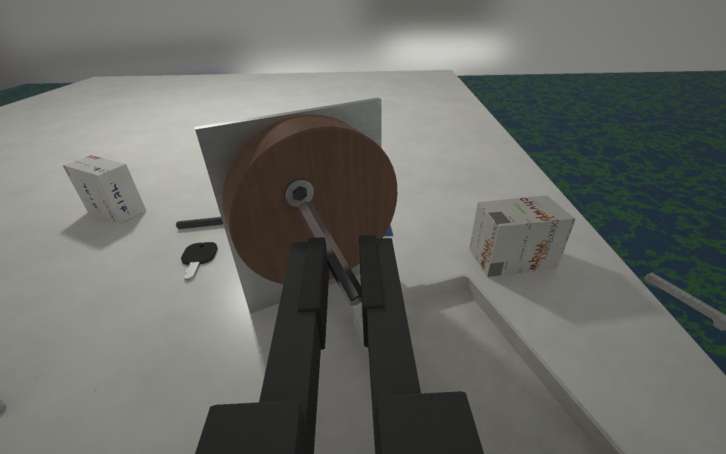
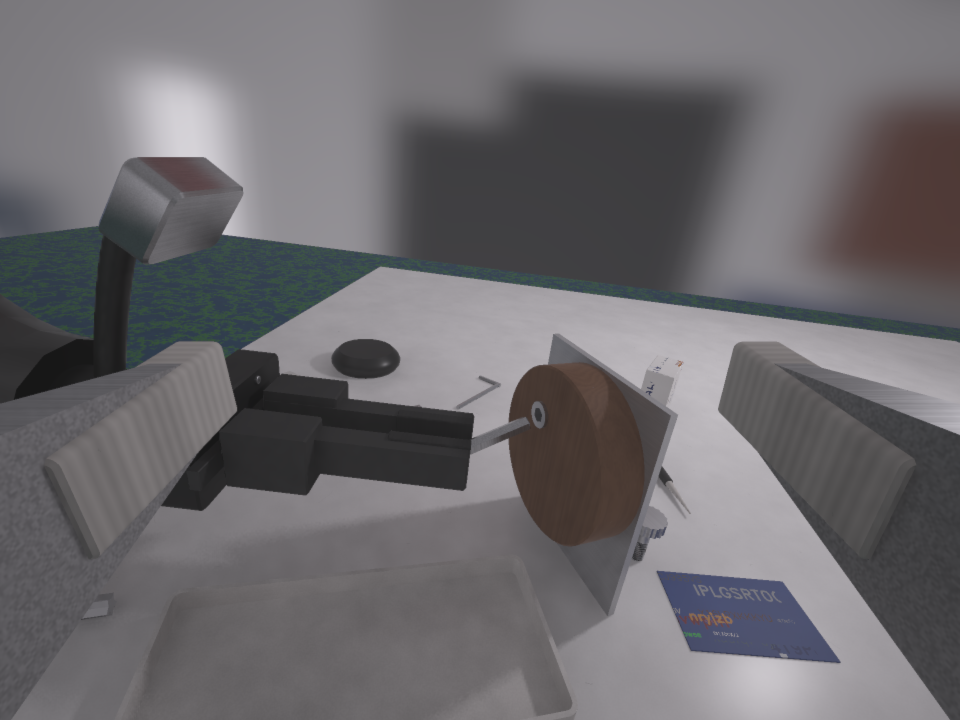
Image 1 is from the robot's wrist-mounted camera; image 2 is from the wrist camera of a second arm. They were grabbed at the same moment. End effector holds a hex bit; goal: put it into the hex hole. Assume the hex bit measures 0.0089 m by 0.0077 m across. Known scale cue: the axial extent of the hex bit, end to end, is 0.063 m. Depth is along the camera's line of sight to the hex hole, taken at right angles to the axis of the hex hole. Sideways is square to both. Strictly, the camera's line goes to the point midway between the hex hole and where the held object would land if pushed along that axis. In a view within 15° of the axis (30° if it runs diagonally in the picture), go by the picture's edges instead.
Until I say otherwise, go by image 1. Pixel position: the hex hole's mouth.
(300, 193)
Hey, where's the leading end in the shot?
(304, 206)
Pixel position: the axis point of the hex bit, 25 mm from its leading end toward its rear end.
(323, 239)
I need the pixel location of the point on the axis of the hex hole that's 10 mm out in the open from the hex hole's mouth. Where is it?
(306, 201)
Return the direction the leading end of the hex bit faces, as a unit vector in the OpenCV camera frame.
[-0.47, -0.70, 0.53]
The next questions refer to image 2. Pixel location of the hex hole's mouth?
(538, 414)
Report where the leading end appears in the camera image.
(527, 422)
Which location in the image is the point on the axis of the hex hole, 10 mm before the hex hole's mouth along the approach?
(523, 416)
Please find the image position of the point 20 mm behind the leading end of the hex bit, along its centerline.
(497, 435)
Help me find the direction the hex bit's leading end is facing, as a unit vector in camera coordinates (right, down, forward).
[0.90, -0.34, 0.26]
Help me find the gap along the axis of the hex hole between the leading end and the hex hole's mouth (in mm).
6
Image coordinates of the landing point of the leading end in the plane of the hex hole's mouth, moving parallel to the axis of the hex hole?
(536, 421)
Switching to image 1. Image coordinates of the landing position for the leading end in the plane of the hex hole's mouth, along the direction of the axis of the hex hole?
(300, 201)
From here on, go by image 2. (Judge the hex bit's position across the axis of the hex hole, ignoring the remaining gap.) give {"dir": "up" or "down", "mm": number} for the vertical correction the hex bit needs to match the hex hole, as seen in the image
{"dir": "up", "mm": 4}
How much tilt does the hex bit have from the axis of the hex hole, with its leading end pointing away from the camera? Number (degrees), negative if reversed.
-8
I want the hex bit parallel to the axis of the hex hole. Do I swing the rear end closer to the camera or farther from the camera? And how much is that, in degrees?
8° closer
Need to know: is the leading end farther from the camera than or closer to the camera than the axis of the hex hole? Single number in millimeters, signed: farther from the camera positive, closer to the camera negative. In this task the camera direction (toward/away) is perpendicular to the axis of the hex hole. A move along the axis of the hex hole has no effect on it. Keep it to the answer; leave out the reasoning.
3
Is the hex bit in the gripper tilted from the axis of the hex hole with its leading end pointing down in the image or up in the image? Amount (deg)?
15° up
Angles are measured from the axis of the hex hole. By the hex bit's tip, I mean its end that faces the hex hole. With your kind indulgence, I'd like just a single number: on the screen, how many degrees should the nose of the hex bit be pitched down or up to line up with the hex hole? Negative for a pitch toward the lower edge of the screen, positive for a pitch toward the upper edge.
-15°
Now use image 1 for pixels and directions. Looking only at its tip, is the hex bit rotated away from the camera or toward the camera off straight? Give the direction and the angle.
Toward the camera, 16°
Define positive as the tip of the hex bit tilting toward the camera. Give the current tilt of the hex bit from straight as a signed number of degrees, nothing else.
16
